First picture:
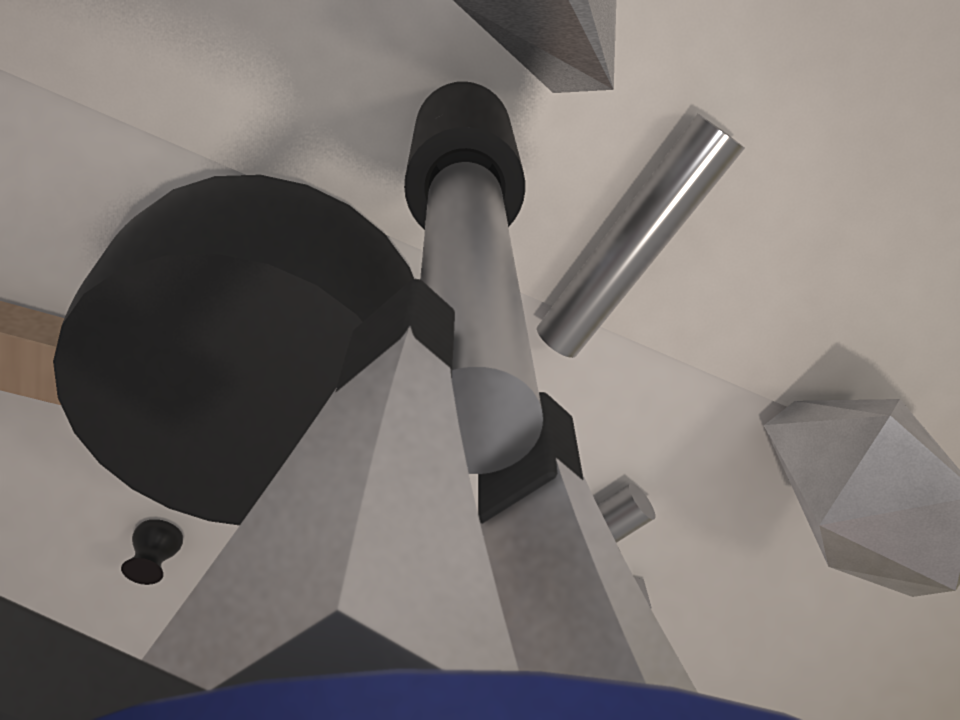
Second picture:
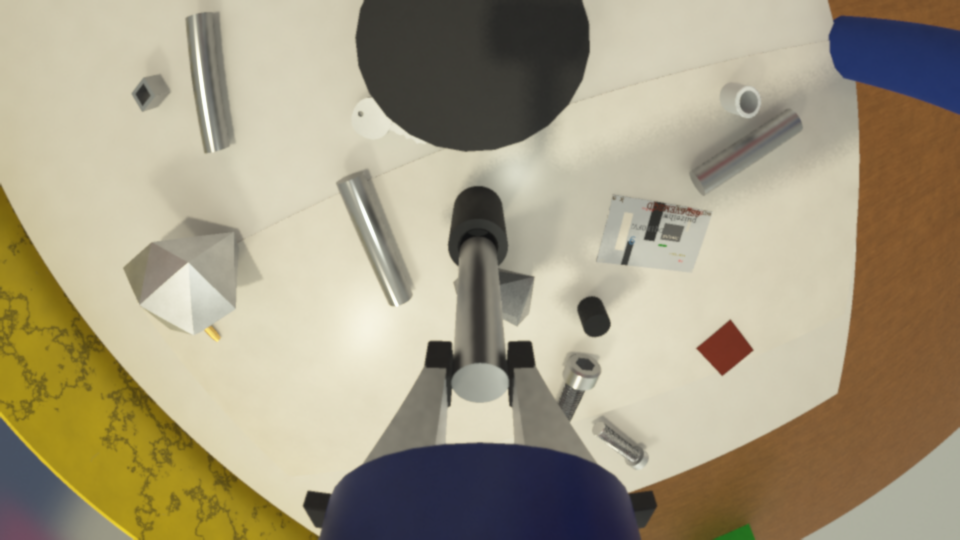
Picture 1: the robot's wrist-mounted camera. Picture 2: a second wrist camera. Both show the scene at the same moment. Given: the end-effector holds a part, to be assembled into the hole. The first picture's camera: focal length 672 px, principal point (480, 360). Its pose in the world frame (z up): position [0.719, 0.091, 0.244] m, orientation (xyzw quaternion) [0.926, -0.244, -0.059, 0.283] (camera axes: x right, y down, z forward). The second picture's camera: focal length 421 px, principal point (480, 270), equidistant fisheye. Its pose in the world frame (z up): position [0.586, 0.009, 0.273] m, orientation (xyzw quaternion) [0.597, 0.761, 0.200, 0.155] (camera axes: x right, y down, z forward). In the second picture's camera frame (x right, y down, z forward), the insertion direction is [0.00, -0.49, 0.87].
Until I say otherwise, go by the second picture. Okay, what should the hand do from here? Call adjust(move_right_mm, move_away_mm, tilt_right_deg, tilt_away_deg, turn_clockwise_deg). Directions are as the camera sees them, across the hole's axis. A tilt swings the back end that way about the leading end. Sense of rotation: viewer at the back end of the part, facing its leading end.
adjust(0.0, 0.0, -1, -1, 0)
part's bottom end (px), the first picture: (465, 199)
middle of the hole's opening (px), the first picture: (465, 189)
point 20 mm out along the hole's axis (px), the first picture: (465, 215)
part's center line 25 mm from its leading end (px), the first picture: (466, 234)
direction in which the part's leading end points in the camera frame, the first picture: [-0.03, -0.54, 0.84]
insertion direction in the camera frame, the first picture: [-0.03, -0.55, 0.83]
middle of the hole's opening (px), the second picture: (478, 246)
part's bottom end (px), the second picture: (478, 253)
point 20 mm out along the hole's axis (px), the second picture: (477, 263)
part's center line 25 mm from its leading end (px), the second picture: (478, 276)
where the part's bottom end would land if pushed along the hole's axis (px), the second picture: (478, 246)
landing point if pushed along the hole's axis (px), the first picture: (464, 189)
